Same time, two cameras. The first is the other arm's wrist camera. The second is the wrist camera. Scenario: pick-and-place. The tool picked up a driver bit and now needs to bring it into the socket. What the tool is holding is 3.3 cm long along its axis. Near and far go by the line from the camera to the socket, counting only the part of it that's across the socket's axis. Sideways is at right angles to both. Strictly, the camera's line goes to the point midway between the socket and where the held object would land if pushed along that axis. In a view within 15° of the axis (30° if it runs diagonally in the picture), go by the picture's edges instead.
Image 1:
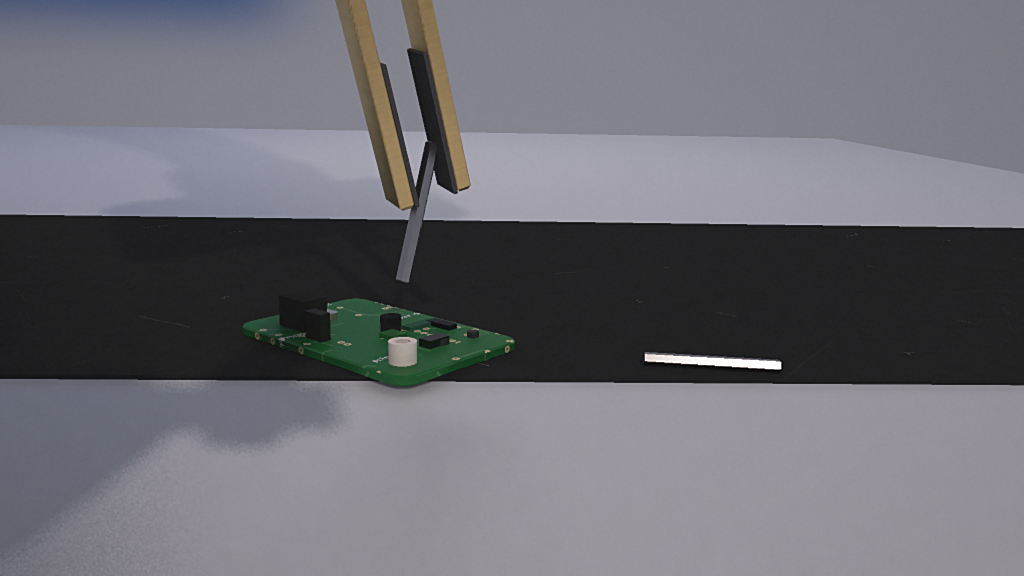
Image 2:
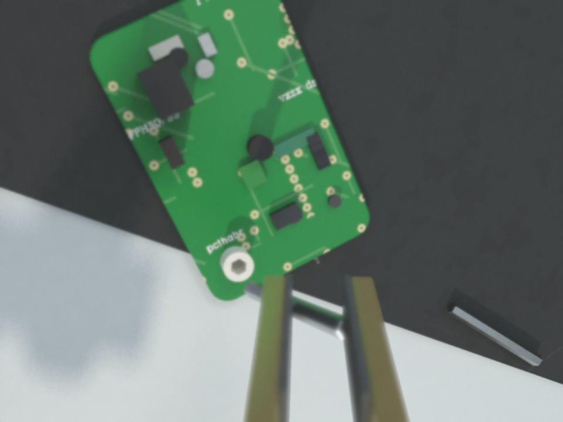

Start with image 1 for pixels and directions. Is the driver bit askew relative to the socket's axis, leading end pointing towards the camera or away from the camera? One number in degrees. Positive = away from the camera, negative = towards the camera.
-11

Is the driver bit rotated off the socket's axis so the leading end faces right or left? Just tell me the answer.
Left

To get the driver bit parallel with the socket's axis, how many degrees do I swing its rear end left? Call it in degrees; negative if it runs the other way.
13

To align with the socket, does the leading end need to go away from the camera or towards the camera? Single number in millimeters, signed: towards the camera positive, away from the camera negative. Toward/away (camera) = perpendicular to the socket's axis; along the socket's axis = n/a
0

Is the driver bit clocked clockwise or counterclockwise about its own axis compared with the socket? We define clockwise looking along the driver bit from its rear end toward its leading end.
Clockwise

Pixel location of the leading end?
x=402, y=281

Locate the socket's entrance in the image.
x=402, y=341

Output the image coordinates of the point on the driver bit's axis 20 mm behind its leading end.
x=420, y=198

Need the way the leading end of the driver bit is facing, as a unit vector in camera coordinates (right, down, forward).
[-0.21, 0.98, 0.01]

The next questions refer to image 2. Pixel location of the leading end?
x=251, y=288

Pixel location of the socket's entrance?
x=238, y=266

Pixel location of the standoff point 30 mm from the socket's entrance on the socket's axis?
x=266, y=315

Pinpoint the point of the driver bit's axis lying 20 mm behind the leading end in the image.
x=302, y=310

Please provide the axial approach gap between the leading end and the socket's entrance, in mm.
15

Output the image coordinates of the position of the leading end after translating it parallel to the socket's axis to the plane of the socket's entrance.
x=239, y=267

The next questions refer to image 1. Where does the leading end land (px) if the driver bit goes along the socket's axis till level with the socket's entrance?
x=403, y=341

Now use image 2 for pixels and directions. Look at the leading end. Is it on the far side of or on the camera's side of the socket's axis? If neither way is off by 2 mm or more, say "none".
none
